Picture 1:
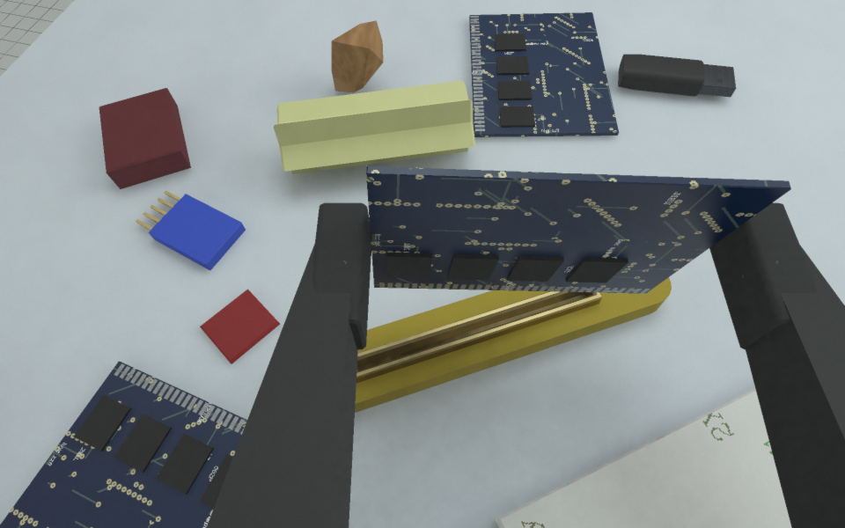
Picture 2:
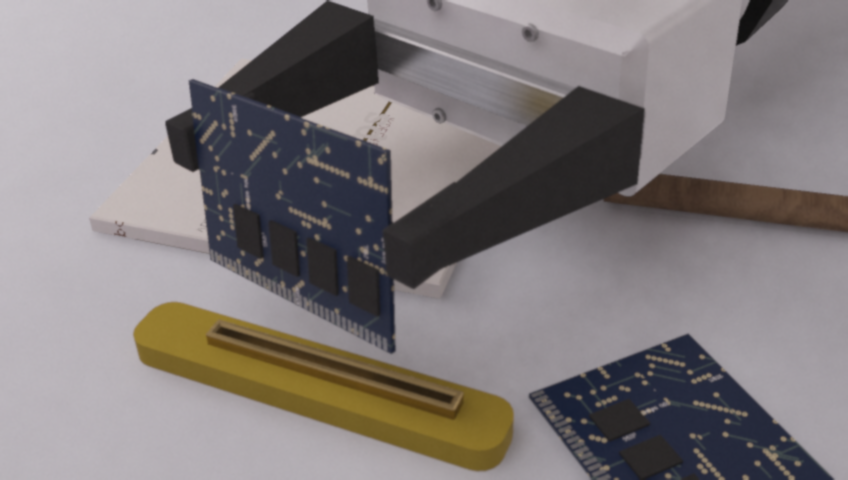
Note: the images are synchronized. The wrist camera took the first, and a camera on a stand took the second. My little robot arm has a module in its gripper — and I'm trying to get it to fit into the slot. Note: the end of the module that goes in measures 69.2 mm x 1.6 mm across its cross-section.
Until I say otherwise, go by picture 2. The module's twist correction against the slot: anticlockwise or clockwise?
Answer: The twist correction is anticlockwise.
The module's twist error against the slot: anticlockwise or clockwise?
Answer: The twist error is clockwise.
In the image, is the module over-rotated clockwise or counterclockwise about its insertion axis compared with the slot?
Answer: clockwise
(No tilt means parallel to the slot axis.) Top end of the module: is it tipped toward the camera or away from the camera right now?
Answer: away
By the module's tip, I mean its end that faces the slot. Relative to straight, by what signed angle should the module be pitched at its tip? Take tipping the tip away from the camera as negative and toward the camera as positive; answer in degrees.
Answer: -9°
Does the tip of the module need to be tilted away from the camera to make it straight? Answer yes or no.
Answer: yes
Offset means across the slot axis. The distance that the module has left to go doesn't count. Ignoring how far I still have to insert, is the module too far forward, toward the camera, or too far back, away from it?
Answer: It's too far back.
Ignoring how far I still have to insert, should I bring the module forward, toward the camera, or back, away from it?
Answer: I should bring it forward.
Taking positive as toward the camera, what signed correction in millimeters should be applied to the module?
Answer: +4 mm
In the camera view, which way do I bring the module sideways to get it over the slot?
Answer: To the right
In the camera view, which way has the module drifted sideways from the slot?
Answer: To the left
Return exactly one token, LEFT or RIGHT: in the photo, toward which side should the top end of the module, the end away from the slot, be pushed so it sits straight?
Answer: LEFT
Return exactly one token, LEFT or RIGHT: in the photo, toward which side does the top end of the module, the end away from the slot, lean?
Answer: RIGHT
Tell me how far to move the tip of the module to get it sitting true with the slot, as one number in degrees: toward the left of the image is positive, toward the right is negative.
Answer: -2°
